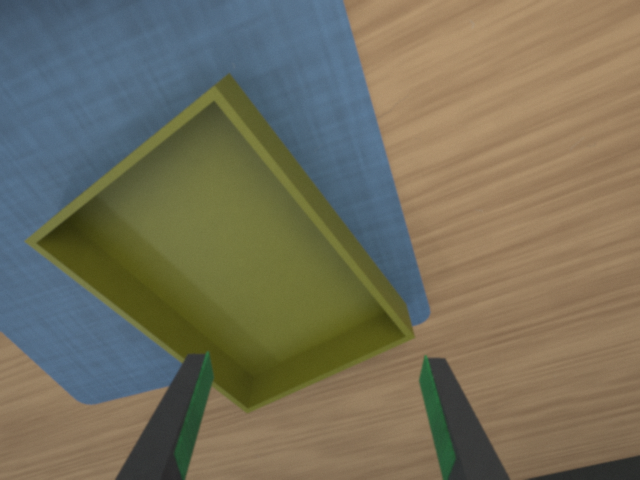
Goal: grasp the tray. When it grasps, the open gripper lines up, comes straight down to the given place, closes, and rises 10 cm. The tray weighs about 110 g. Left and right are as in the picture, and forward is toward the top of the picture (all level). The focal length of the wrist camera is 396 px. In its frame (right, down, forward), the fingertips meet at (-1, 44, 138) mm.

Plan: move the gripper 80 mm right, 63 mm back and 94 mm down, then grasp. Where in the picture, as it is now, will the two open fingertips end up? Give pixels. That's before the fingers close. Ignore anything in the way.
(388, 312) and (503, 314)

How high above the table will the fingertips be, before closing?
6 mm

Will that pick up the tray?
No.

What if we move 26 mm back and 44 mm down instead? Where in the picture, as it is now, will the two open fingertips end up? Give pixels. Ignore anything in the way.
(241, 326) and (394, 329)

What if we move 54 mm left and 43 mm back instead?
(94, 435) and (273, 438)

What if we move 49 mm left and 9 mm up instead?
(55, 385) and (277, 388)

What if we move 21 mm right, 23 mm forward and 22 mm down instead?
(274, 274) and (474, 278)

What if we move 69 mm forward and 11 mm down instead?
(185, 165) and (446, 170)

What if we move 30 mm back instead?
(222, 416) and (410, 419)
